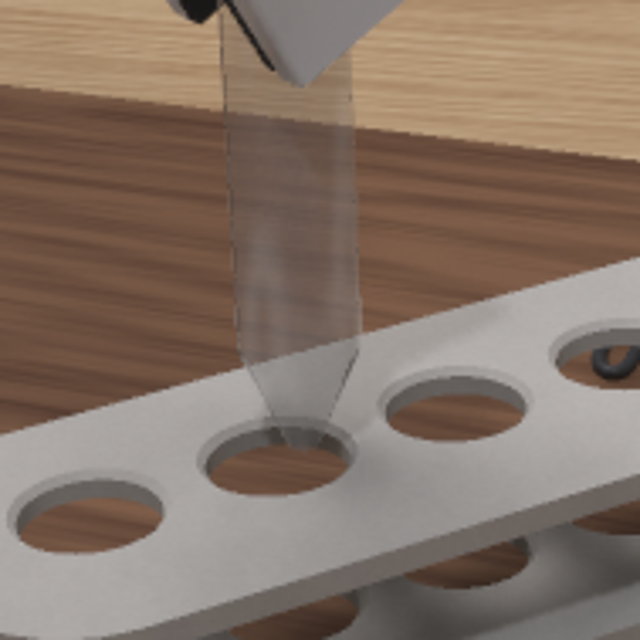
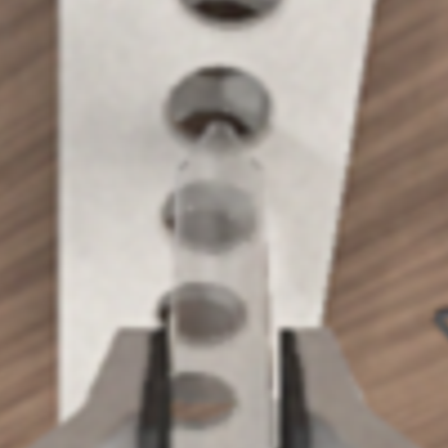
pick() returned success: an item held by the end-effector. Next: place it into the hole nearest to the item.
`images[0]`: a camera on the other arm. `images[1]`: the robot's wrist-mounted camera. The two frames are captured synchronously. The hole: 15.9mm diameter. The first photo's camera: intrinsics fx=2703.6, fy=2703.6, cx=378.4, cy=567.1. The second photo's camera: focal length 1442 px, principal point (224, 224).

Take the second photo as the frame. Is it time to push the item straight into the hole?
No. Tilt the item's tail end 2 degrees nearer to the camera, pivoting on its tip. Move the item 0.003 m nearer to the camera. Then slide it straight in.
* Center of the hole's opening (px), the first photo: (277, 455)
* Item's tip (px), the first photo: (303, 444)
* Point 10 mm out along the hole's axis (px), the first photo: (269, 374)
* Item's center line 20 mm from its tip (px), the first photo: (296, 277)
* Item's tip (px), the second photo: (219, 131)
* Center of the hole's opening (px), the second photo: (219, 112)
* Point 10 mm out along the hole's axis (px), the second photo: (219, 152)
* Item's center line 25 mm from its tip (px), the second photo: (220, 243)
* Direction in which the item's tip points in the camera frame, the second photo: [-0.01, -0.68, 0.73]
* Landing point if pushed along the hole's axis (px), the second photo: (219, 130)
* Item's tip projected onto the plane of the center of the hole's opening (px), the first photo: (304, 445)
